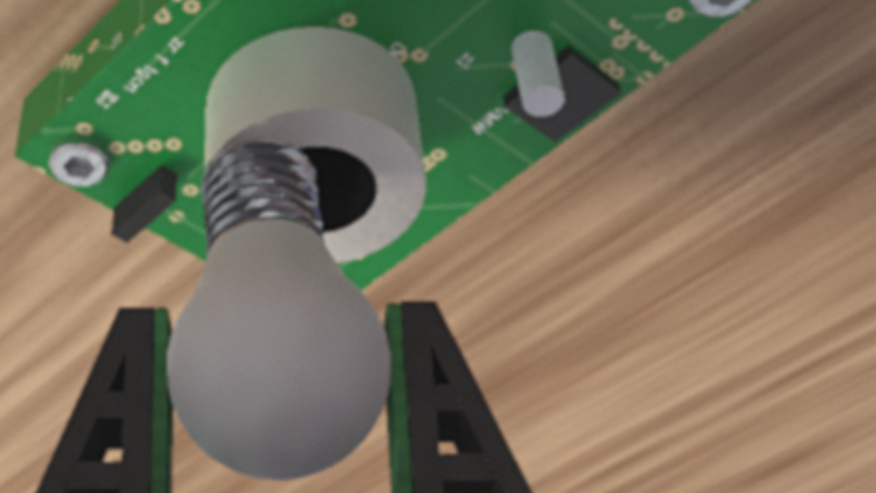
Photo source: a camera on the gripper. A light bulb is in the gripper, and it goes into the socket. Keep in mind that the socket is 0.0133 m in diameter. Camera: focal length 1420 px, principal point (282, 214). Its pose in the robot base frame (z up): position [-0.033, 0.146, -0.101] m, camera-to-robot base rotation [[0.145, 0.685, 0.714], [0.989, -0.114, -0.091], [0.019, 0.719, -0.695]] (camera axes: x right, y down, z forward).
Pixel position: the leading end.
(257, 176)
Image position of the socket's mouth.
(314, 191)
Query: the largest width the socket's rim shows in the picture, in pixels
124
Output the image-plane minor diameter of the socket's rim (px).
87
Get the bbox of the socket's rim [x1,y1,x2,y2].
[252, 146, 377, 234]
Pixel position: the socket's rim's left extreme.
(252, 193)
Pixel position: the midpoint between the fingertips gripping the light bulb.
(277, 321)
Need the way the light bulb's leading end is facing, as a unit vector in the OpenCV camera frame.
[-0.09, -0.72, 0.69]
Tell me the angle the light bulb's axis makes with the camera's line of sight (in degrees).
45
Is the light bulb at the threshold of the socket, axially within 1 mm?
yes
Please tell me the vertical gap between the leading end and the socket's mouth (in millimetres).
1
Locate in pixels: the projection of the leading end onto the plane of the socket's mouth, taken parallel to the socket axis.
(257, 172)
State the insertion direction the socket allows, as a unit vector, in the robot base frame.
[0.00, 0.00, -1.00]
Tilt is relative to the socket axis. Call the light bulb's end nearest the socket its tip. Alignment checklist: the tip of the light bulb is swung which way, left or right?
left
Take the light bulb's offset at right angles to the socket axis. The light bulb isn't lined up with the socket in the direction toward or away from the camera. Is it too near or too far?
Too near
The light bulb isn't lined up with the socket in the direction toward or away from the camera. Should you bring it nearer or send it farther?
Farther
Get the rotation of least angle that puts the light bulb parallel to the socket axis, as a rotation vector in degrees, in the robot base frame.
[4, -1, 0]
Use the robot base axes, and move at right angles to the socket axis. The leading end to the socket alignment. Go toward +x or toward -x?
+x
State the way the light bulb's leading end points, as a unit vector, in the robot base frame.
[-0.01, -0.07, -1.00]
